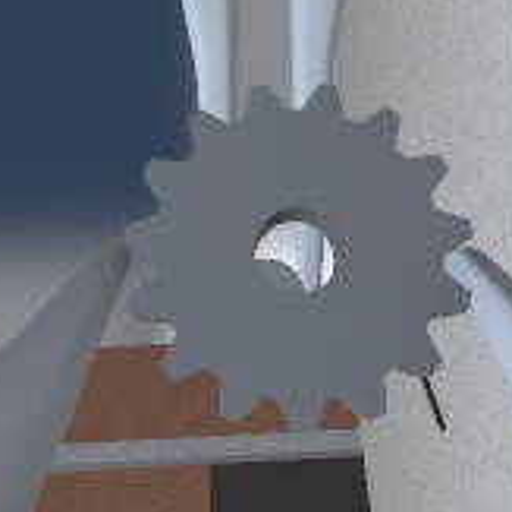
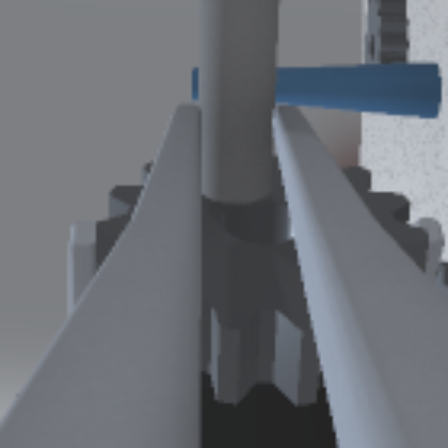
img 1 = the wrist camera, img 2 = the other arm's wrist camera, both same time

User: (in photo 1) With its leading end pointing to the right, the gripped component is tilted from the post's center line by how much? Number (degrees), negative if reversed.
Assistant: 0
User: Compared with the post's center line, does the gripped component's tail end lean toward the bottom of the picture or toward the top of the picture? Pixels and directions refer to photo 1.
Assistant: down
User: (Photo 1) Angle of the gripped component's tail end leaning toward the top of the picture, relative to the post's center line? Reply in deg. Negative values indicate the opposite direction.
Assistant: -4
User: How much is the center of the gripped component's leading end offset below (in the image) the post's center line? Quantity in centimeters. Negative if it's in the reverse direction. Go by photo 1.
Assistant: -0.6
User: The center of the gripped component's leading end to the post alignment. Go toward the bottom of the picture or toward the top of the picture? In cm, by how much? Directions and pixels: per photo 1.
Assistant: 0.6 cm down
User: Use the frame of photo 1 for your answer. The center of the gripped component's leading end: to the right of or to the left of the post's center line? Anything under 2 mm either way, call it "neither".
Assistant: right
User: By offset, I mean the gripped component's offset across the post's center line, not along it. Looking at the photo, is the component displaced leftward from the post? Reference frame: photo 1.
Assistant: No
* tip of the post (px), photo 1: (267, 295)
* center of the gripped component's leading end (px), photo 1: (294, 260)
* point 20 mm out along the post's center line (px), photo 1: (270, 275)
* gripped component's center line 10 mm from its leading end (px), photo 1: (297, 252)
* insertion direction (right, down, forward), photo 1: [0.00, 0.31, 0.95]
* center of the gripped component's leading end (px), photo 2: (261, 220)
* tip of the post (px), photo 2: (234, 185)
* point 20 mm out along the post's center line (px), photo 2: (231, 279)
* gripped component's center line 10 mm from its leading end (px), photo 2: (259, 267)
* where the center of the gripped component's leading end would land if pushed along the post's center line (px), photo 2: (262, 200)
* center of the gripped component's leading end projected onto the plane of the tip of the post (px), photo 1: (293, 265)
